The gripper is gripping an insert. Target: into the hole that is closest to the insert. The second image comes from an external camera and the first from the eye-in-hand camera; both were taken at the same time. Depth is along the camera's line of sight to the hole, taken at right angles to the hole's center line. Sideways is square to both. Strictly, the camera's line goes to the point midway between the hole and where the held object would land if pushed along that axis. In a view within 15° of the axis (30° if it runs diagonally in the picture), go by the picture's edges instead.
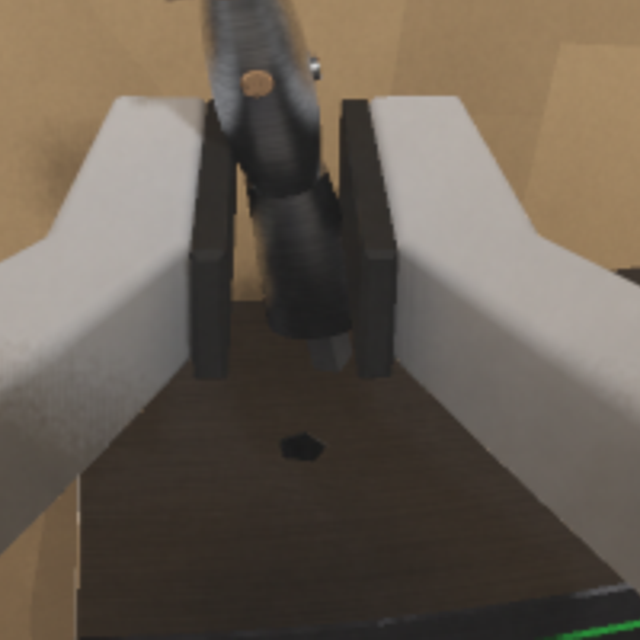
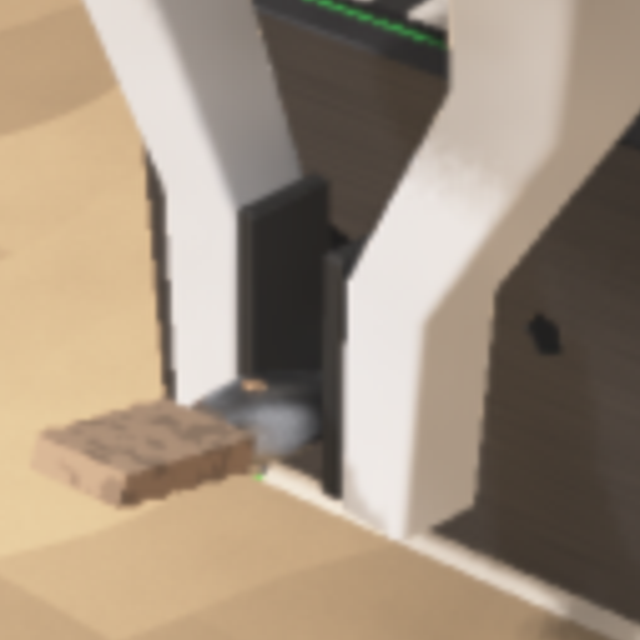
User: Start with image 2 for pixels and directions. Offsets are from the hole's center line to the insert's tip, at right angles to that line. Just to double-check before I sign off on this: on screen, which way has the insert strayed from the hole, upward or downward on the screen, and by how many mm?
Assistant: Upward, 1.8 mm

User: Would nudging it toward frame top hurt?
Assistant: Yes

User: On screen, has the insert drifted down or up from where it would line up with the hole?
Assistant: Up

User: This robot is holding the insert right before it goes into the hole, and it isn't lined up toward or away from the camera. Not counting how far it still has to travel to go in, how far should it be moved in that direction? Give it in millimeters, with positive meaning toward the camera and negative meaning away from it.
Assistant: +1.8 mm

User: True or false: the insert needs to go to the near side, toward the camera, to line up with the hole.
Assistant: True

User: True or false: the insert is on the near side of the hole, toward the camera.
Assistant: False

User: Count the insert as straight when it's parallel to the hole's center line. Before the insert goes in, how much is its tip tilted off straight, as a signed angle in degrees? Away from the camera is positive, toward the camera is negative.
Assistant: +20°

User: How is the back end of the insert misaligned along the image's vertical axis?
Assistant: Tilted up

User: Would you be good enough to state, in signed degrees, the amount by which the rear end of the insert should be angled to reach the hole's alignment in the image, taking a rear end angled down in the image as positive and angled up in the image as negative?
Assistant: +6°

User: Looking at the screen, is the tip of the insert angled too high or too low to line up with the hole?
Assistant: Too low
